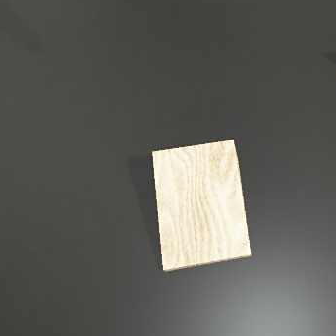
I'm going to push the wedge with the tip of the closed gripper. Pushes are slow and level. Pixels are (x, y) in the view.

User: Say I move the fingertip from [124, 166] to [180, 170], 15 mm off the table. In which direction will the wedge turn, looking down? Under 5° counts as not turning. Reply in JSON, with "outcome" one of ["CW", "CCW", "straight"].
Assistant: {"outcome": "CW"}

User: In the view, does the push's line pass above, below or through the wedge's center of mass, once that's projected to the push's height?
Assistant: Above it

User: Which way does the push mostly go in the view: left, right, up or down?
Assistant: right
